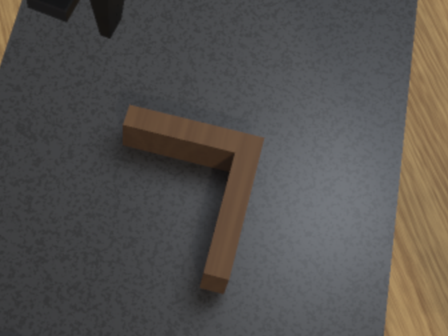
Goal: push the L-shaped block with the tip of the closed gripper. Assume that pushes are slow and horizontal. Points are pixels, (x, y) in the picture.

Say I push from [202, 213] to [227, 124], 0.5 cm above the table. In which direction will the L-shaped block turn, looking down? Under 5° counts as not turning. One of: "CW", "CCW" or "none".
none
